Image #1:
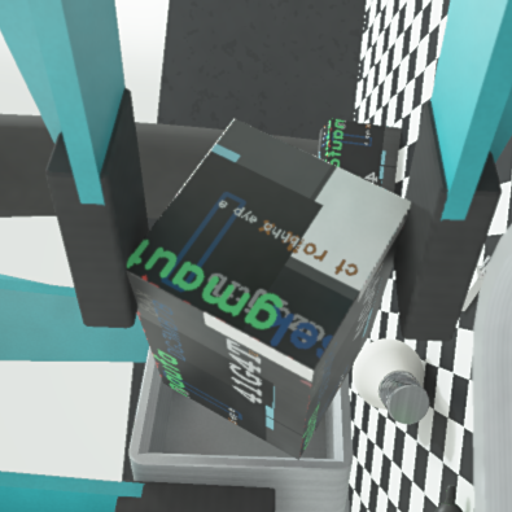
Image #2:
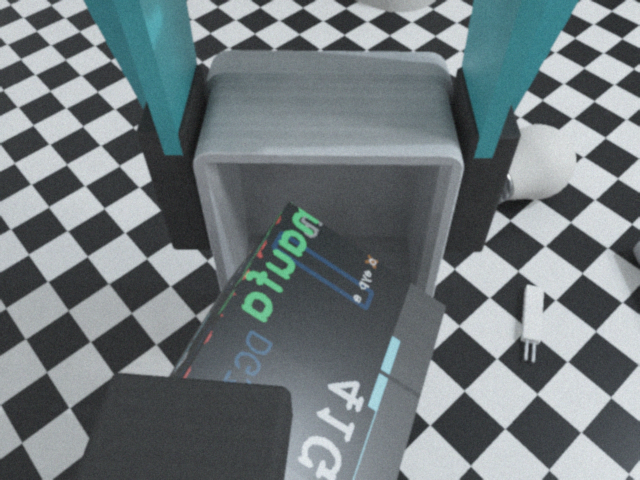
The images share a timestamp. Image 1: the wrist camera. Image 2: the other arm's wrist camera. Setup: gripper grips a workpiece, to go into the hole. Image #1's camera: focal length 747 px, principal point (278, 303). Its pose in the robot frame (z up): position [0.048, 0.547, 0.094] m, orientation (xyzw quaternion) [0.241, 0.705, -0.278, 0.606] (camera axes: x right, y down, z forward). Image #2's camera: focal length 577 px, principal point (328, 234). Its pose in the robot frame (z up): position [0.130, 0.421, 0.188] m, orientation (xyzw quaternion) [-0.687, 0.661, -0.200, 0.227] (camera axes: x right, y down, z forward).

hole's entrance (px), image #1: (246, 378)
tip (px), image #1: (269, 357)
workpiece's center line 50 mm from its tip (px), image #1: (270, 262)
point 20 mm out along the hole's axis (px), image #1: (246, 325)
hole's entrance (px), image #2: (327, 245)
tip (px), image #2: (327, 292)
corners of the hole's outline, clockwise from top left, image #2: (215, 170), (441, 172), (414, 303), (239, 302)
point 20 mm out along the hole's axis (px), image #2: (327, 319)
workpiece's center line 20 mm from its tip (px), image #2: (292, 366)
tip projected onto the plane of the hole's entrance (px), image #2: (327, 261)
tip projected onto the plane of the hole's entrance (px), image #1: (268, 379)
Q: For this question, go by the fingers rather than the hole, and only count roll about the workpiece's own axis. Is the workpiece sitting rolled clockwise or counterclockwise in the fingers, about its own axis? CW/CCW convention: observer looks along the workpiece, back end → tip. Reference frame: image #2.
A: clockwise
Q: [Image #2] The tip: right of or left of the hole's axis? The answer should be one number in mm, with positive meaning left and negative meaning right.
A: 0.1
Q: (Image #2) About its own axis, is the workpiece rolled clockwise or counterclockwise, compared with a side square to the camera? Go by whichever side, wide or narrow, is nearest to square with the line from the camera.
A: clockwise
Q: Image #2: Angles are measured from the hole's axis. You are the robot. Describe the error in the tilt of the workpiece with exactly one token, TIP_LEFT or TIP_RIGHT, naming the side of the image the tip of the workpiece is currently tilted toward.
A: TIP_RIGHT
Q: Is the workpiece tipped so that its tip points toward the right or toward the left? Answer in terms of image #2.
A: Its tip points toward the right.
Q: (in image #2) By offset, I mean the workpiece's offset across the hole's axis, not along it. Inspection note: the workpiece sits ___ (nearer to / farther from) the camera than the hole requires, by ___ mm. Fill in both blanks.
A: Farther from, 5.9 mm
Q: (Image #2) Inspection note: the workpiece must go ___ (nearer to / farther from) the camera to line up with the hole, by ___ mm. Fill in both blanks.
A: Nearer to, 5.9 mm
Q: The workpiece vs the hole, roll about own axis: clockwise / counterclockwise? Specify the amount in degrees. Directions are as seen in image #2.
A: clockwise, 28°
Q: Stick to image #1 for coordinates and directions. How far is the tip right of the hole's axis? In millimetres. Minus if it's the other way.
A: 5.9
